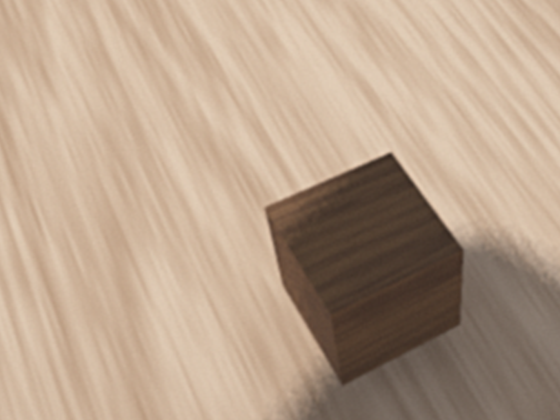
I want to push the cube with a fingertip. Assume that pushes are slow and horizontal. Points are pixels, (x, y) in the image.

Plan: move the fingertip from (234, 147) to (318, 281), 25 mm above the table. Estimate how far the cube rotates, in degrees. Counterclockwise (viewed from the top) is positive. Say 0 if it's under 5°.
41
